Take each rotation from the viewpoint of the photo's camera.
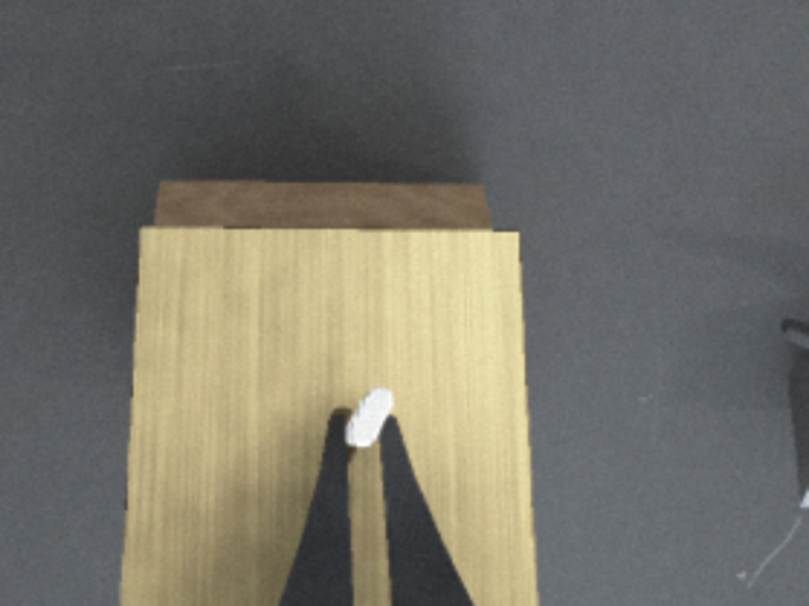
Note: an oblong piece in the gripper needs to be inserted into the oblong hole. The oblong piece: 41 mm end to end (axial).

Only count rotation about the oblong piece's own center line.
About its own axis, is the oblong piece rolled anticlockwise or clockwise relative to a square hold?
Clockwise
